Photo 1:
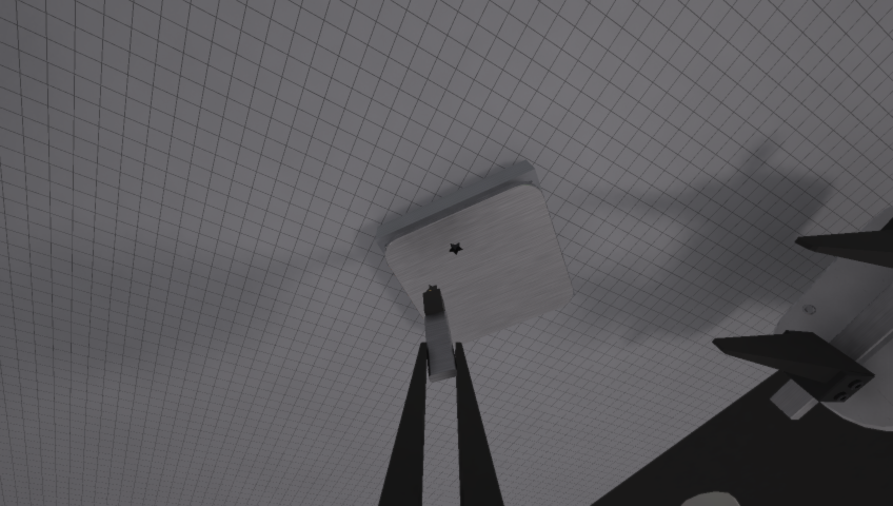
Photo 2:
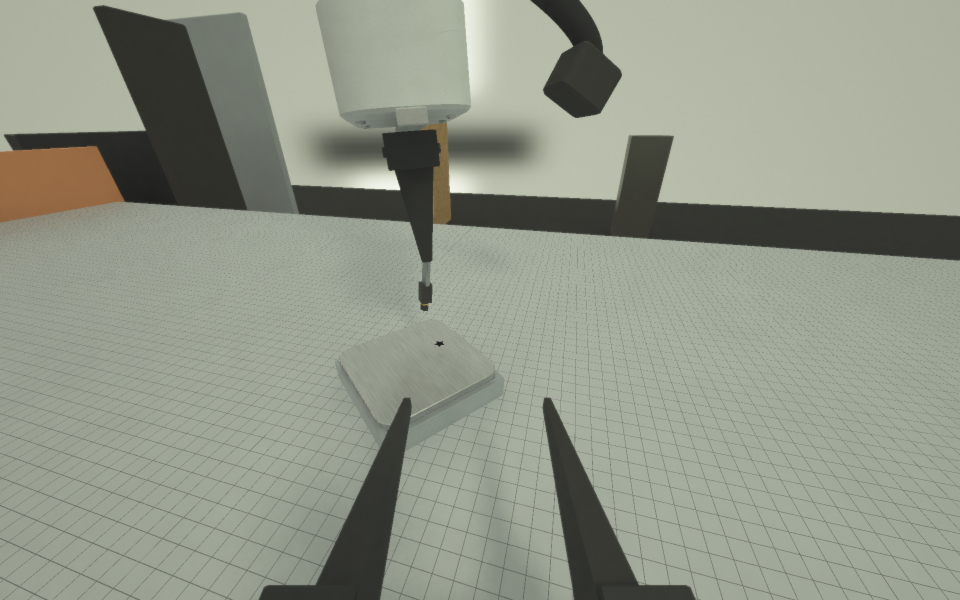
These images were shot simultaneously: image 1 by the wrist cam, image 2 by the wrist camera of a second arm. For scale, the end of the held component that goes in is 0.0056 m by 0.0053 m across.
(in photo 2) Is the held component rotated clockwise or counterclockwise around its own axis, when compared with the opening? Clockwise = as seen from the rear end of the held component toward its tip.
Clockwise
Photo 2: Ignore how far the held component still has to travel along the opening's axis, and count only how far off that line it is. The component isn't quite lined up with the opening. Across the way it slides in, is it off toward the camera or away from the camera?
away
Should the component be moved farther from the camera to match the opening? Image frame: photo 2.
No
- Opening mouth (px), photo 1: [455, 248]
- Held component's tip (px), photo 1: [432, 289]
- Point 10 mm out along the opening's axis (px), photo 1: [457, 259]
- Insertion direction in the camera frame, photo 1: [-0.07, -0.50, 0.86]
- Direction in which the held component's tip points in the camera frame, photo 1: [-0.09, -0.40, 0.91]
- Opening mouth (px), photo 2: [439, 343]
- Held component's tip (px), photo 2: [424, 309]
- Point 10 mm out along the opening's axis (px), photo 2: [438, 331]
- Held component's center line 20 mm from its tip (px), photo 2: [425, 283]
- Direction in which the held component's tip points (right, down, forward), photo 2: [-0.11, 0.87, 0.48]
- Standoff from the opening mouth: 21.5 mm
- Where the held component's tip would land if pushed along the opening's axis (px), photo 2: [427, 335]
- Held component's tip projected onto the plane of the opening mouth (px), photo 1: [430, 262]
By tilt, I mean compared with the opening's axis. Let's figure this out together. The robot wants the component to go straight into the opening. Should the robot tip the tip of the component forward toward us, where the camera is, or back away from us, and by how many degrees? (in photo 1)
Forward toward us, 6 degrees.
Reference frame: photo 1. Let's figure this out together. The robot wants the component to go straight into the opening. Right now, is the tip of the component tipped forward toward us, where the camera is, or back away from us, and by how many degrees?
Back away from us, 6 degrees.
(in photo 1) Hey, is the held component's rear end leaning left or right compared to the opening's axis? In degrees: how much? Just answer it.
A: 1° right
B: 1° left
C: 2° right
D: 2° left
C
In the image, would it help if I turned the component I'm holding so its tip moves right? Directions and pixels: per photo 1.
Yes
